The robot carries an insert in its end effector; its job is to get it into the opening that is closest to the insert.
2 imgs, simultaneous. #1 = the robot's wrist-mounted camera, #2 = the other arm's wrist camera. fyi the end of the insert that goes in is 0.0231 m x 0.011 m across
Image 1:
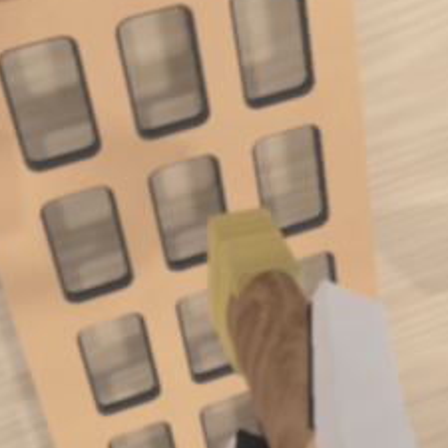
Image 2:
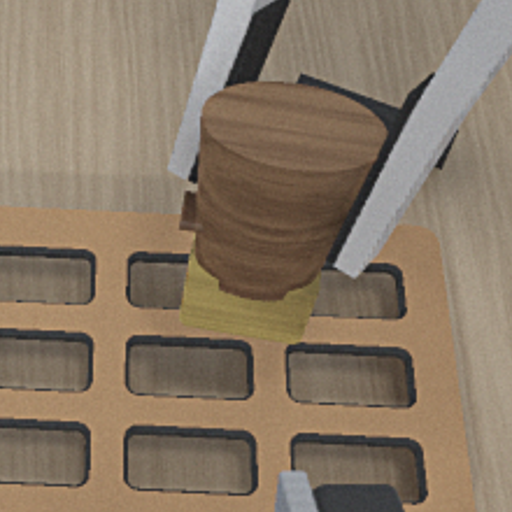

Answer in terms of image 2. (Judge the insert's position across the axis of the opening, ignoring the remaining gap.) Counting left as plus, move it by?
7.3 mm

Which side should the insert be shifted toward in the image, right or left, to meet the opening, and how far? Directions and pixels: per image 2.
Left, 7.3 mm

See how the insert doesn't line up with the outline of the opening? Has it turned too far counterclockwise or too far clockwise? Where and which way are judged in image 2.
clockwise

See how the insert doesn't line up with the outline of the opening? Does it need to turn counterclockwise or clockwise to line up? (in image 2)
counterclockwise

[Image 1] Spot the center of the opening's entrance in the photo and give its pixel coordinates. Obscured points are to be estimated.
(192, 214)

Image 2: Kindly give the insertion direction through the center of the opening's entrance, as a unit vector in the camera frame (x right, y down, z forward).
[-0.01, 0.51, 0.86]

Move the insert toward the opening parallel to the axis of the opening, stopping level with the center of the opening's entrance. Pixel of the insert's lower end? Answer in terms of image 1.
(196, 183)

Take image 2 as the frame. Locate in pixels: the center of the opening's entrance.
(189, 367)

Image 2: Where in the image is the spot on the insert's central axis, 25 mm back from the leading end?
(263, 235)

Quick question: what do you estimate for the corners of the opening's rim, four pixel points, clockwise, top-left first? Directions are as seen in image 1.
(151, 174), (213, 156), (230, 252), (172, 270)

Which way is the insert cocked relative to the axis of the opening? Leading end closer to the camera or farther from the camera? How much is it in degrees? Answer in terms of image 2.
0°

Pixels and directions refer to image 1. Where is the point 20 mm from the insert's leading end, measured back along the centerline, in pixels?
(272, 331)

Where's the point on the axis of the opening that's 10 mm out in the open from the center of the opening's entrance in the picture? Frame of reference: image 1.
(206, 244)

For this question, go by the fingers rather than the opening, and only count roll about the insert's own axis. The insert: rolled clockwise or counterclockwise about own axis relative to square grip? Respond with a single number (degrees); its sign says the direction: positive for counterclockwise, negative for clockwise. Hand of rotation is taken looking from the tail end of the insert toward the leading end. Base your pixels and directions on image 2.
26

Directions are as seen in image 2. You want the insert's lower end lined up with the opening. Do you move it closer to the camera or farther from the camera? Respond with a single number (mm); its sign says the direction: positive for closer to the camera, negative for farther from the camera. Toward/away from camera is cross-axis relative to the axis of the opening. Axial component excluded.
-0.4

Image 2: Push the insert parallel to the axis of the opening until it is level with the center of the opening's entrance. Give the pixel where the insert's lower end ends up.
(223, 377)

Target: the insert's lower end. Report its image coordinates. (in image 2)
(241, 312)

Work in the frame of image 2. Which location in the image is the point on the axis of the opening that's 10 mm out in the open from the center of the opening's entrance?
(195, 342)

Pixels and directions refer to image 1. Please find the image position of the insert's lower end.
(236, 260)

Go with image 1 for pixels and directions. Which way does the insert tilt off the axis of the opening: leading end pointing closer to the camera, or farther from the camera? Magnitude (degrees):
0°
